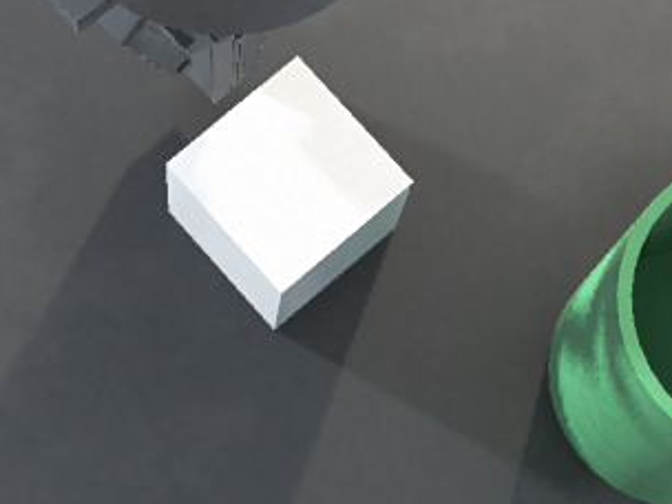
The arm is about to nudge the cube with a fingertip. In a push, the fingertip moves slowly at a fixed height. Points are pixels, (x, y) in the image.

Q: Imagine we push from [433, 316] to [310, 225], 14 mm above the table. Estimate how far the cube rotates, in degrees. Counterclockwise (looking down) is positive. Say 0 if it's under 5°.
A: 0
